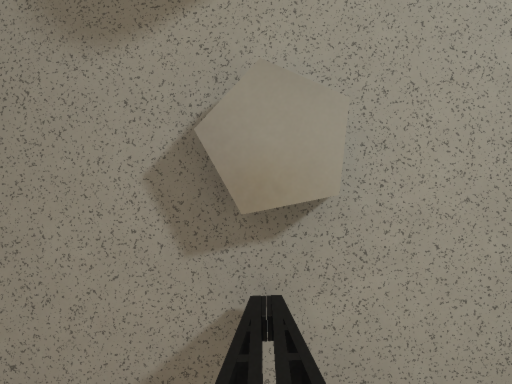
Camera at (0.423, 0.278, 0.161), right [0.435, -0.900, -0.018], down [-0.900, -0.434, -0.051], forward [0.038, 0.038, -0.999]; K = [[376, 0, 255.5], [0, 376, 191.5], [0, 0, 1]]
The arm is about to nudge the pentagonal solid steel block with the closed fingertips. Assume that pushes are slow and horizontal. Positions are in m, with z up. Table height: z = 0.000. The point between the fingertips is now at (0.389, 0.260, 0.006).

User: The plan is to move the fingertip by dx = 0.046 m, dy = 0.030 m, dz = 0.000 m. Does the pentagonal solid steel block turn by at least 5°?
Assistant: Yes.
